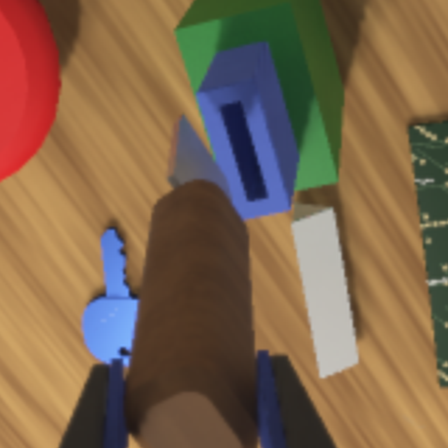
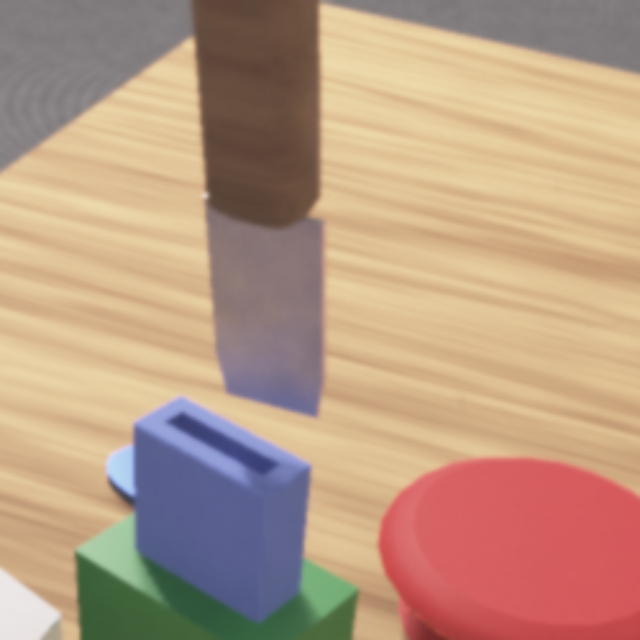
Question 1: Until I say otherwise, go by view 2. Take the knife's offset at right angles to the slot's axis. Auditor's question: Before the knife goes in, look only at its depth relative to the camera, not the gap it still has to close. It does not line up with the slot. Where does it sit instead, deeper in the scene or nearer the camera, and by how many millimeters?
Deeper in the scene, 1 mm

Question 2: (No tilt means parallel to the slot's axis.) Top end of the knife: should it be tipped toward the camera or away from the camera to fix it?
away

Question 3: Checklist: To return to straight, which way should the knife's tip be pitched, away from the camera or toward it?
The tip should be pitched 6° toward the camera.

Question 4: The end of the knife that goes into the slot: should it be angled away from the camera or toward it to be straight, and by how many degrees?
Toward the camera, 6°

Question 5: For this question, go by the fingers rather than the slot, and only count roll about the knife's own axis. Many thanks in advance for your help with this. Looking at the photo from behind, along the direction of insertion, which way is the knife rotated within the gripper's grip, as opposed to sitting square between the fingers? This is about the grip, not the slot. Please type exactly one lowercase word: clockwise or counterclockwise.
counterclockwise

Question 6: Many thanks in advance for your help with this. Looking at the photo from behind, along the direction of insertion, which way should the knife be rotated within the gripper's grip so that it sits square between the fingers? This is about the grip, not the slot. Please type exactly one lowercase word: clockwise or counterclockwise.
clockwise

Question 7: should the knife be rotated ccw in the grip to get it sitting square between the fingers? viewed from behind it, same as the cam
no

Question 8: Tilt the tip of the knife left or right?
Left

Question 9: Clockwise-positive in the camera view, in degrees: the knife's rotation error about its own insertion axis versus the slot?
-16°

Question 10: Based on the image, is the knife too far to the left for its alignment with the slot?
No
